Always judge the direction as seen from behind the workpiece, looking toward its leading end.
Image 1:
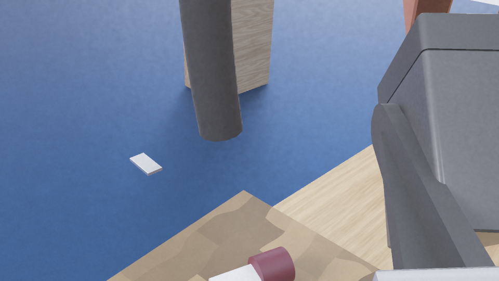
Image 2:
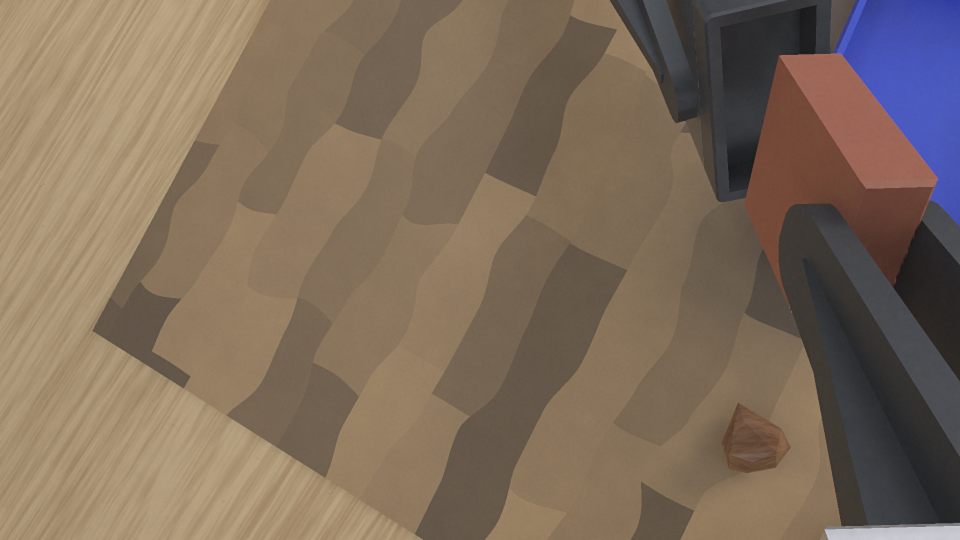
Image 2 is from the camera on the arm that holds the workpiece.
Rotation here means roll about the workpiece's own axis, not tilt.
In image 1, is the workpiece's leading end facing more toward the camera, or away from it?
Toward
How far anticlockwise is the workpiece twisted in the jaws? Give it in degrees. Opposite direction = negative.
0
